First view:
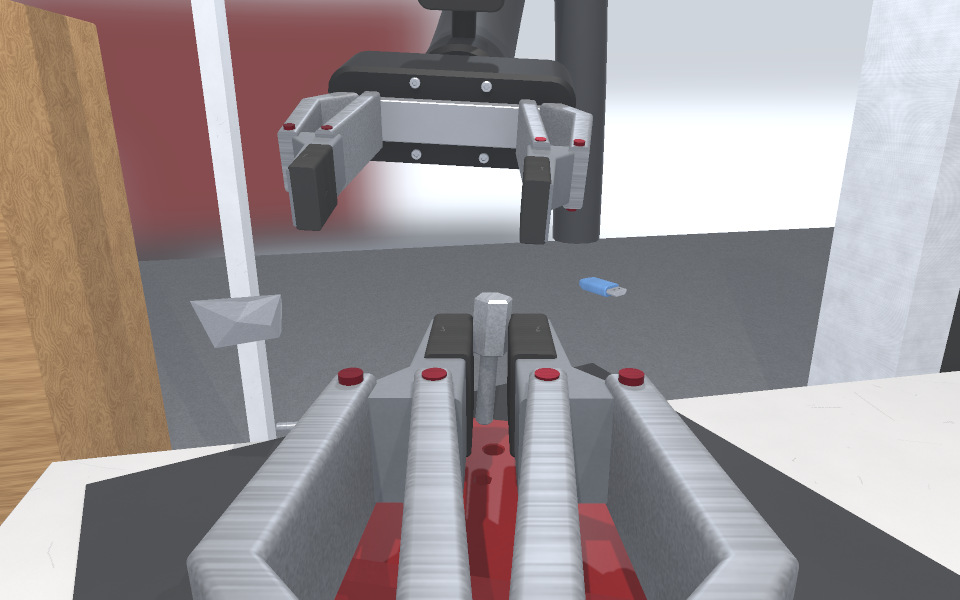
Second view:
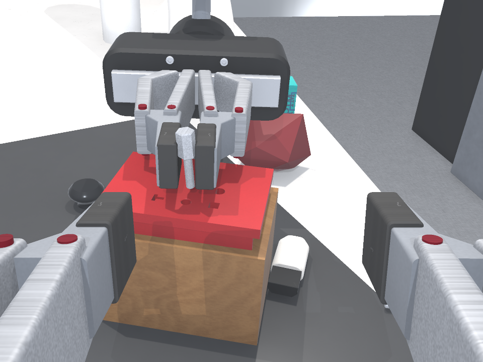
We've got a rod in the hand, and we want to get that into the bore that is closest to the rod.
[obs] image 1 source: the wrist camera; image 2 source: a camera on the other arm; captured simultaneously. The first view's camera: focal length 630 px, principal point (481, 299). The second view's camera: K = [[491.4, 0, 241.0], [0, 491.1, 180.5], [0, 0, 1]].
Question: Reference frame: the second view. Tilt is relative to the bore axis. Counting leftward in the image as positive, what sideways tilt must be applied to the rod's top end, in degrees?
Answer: -4°
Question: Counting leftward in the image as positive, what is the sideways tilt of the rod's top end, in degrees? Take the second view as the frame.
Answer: 4°
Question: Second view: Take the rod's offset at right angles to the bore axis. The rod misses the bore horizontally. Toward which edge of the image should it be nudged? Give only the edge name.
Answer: left
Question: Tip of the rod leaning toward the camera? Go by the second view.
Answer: No
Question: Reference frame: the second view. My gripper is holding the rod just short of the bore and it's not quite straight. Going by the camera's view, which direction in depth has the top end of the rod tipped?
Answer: Toward the camera
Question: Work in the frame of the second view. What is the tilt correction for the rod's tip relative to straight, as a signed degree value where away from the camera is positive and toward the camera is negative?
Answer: -2°
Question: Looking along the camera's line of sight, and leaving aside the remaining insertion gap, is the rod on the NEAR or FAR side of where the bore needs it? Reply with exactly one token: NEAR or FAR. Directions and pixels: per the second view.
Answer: FAR
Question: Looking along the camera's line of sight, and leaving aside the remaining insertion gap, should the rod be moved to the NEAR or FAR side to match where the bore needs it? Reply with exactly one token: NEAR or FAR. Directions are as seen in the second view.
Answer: NEAR
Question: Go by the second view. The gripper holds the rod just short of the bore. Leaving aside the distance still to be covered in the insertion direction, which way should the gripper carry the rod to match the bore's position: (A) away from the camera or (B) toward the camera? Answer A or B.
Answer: B
